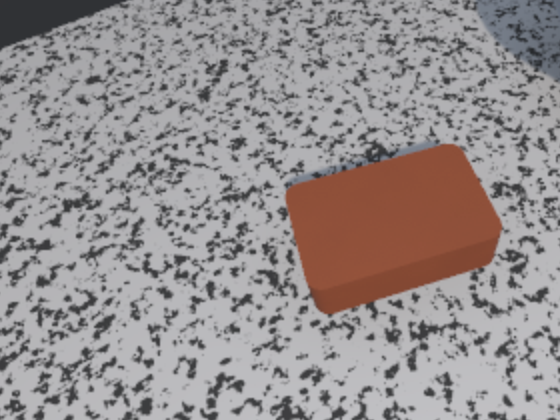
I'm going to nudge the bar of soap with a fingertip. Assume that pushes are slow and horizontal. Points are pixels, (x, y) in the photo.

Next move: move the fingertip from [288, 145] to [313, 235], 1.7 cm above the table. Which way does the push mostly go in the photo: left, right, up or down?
down

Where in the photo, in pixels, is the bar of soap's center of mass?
[391, 225]

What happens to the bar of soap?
It slides, and turns counterclockwise by about 25° (seen from above).
